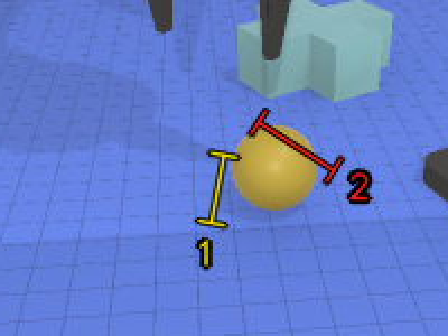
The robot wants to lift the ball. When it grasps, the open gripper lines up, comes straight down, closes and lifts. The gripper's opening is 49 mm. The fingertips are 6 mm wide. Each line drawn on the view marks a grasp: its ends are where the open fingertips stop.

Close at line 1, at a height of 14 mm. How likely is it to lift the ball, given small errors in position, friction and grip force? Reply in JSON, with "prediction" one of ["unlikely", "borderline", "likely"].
{"prediction": "unlikely"}
